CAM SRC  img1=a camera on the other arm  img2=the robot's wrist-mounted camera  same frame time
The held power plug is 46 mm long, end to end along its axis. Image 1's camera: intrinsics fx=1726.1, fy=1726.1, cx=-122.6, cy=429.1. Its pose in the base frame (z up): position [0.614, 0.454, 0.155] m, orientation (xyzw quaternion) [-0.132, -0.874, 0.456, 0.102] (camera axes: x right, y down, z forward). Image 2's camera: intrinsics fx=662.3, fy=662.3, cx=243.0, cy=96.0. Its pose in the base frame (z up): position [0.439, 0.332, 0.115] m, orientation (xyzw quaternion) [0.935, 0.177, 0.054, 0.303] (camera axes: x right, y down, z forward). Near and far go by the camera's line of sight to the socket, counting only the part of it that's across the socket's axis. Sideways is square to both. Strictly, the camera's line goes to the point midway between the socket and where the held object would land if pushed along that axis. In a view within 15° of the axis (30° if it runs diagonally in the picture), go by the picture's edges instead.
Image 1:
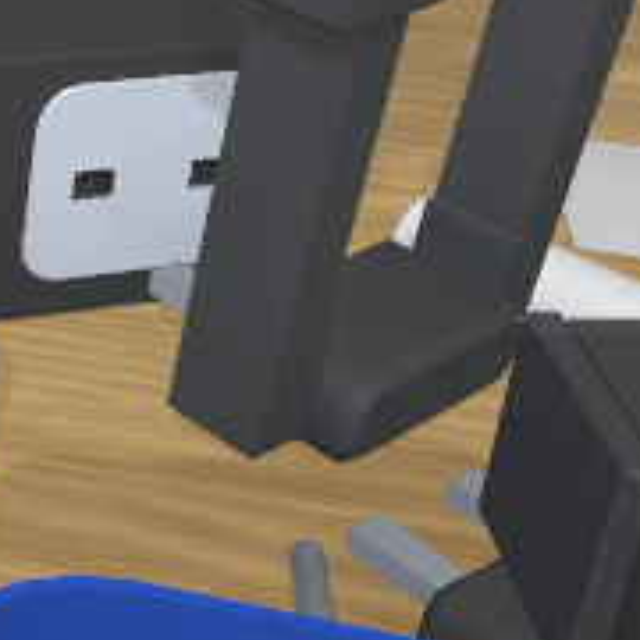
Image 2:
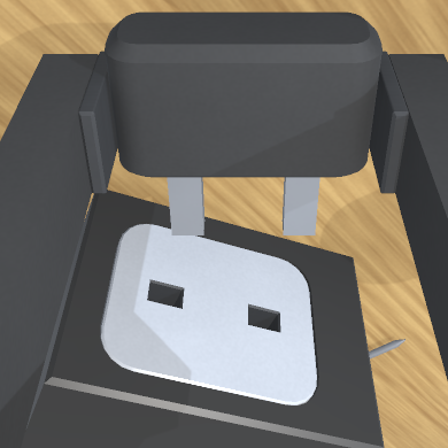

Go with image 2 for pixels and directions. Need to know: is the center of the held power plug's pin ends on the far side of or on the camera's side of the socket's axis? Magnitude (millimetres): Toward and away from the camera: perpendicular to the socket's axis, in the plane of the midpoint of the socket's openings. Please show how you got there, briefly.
Image 2: leading end at x=243, y=229, socket at x=215, y=306
Image 1: leading end at x=206, y=255, socket at x=152, y=178
Let g be the gap along the axis, d the offset away from image 2's camera, and s the offset to the right in image 2
s ≈ -2.9 mm
In image 2 it looks 15.3 mm out along the axis: 0.65 g + 0.76 d + 0.01 s = 15.3
In image 1 it looks 2.7 mm across the axis (down is positive): 0.94 d + 0.35 s = 2.7
Solving: g = 19.0 mm, d = 4.0 mm
Final answer: 4.0 mm to the far side

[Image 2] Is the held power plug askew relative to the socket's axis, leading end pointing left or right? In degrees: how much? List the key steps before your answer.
Leading end at x=243, y=229
30 mm back along its center line: x=243, y=107
If it were straight, that would be at x=305, y=119
The difference has a component of 59.6 px left
At about 5.69 px/mm, that's 59.6 / 5.69 = 10.5 mm
Its rear end leans asin(10.5 / 30) = 20° that way, so its leading end points right
Final answer: 20° right
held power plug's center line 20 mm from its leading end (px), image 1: x=303, y=309
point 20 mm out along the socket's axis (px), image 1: x=208, y=232
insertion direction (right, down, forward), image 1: [-0.32, -0.55, 0.77]
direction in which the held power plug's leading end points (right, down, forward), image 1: [-0.64, -0.49, 0.59]
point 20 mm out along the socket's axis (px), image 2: x=251, y=246
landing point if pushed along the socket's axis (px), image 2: x=211, y=286
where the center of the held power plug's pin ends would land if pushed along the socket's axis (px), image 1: x=154, y=202

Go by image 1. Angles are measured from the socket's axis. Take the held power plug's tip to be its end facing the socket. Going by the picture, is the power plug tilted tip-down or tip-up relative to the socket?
tip-down

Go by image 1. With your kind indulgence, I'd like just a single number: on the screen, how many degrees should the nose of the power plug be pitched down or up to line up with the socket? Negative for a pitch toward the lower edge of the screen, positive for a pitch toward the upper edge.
+13°
